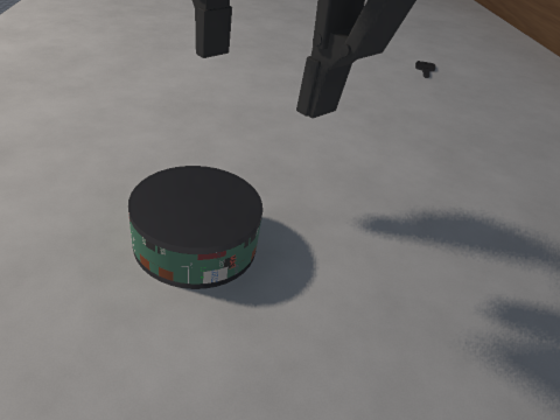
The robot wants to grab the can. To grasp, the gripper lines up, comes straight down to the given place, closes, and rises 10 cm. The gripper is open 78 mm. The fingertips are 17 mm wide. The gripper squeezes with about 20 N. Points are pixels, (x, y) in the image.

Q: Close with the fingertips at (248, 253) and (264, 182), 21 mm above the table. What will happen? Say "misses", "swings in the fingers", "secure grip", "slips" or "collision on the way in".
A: collision on the way in
